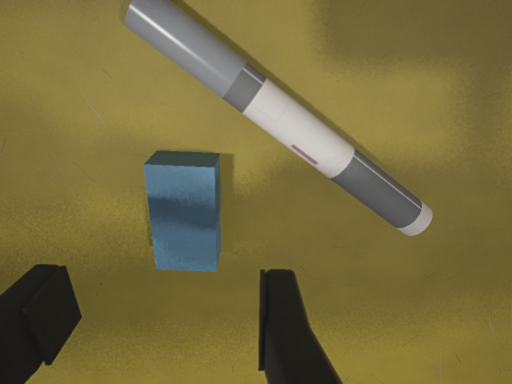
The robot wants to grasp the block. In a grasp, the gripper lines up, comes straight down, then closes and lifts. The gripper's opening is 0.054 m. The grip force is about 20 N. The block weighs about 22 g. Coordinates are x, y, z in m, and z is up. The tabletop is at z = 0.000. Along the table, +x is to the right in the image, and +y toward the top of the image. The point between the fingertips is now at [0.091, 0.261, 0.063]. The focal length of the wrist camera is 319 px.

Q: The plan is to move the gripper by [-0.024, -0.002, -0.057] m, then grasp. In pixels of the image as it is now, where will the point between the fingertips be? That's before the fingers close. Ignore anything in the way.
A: [148, 206]

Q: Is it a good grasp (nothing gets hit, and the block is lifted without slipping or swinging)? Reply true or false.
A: false
